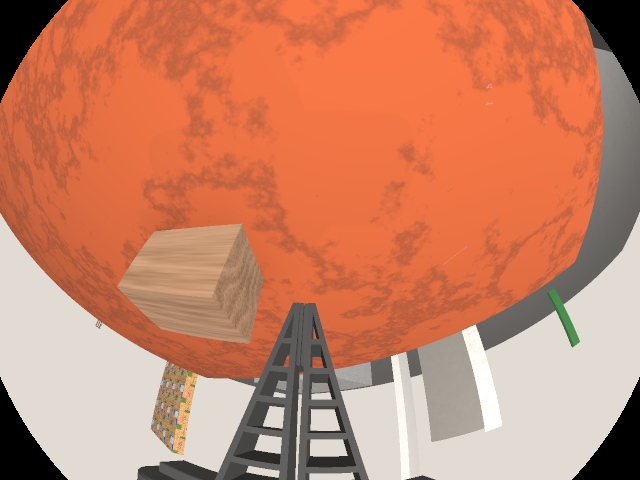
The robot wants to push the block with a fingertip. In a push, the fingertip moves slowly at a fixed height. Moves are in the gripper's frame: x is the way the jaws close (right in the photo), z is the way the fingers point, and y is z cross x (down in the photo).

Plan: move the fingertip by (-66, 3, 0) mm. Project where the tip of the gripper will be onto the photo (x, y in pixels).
(203, 304)

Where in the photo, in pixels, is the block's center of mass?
(193, 284)

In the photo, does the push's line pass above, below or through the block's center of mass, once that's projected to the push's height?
Through it

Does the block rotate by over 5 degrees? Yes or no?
No
